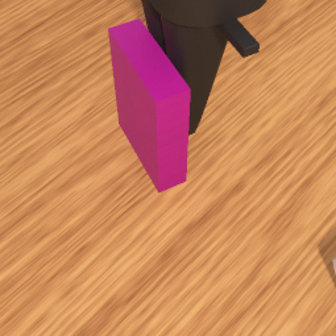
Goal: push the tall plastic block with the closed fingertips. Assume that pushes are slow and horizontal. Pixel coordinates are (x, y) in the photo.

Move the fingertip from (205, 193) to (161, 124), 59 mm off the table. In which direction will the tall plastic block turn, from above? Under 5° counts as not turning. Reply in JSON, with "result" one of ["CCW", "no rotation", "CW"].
{"result": "no rotation"}
